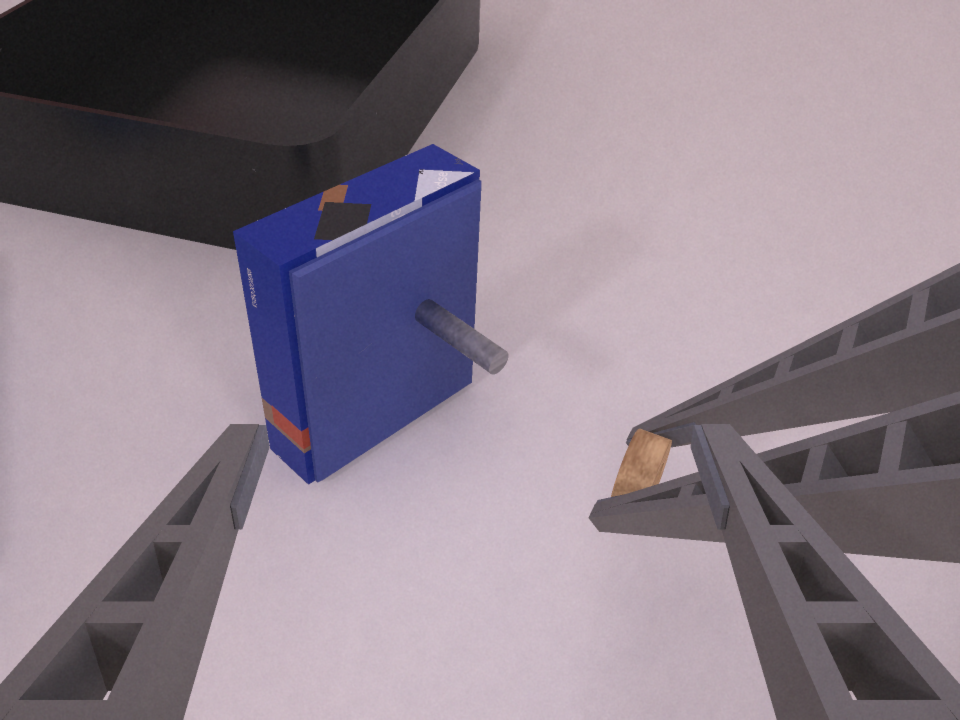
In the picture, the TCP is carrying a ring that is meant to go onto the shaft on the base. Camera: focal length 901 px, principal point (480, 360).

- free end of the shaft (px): (498, 362)
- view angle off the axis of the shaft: 60.8°

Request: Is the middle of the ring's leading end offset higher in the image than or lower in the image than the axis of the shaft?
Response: lower

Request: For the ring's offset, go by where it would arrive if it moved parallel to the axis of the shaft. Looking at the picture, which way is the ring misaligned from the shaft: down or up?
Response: Down
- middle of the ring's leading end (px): (624, 468)
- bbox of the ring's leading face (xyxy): [608, 428, 639, 508]
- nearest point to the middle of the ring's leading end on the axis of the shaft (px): (637, 459)
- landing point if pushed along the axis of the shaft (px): (484, 369)
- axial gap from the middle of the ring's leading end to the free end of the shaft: 41 mm
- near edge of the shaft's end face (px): (493, 358)

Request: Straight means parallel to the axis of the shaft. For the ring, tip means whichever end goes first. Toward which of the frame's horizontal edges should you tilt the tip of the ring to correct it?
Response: Toward the top edge

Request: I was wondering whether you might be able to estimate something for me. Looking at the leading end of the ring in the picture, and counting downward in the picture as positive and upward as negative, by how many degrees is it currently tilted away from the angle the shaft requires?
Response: +14.8°

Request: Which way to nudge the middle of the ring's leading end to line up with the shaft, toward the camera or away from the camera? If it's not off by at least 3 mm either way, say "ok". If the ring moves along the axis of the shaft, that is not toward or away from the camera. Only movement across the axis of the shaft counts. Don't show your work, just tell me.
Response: away

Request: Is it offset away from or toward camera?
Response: Toward
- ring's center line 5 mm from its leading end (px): (647, 476)

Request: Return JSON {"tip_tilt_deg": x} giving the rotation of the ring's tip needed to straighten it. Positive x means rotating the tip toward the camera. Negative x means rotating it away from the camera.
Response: {"tip_tilt_deg": -12.9}

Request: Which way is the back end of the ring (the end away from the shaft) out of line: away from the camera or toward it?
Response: Away from the camera
